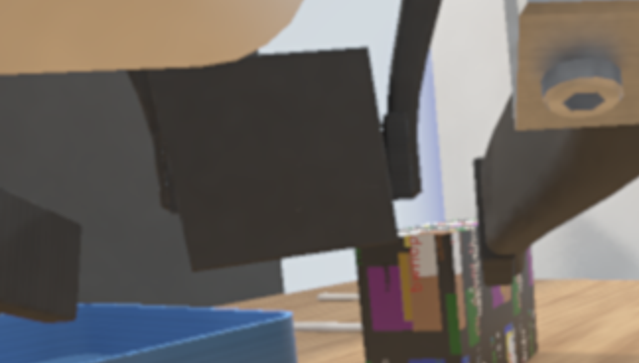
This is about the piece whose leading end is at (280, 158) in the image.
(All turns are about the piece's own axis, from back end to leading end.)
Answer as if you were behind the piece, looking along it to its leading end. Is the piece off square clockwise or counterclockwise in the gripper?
Clockwise
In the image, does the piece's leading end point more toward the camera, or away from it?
Toward
